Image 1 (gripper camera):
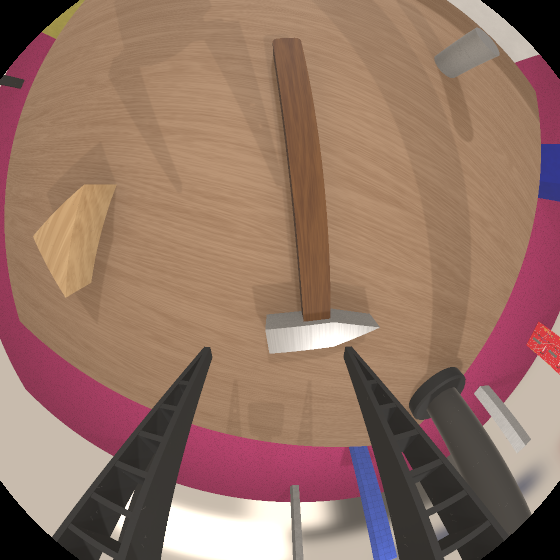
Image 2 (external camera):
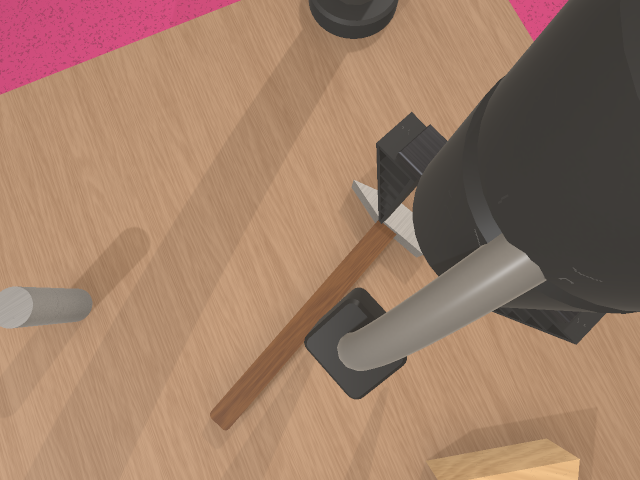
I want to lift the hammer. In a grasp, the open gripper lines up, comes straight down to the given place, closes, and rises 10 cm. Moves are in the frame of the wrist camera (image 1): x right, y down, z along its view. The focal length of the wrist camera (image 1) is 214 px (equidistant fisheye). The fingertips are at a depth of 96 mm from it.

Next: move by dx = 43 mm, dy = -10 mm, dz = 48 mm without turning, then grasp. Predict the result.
The fingers miss it, and close on air.

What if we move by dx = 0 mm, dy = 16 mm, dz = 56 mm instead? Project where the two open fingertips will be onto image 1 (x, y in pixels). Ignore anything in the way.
[235, 348] and [321, 348]

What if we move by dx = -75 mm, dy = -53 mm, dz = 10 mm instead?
[110, 251] and [197, 245]

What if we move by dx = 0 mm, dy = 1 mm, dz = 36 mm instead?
[228, 335] and [328, 335]
